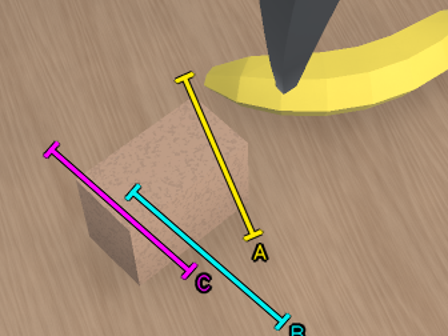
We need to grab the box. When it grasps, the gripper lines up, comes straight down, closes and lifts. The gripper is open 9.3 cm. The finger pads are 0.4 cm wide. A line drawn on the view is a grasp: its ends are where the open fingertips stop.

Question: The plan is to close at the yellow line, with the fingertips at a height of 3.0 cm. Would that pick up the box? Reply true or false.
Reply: true
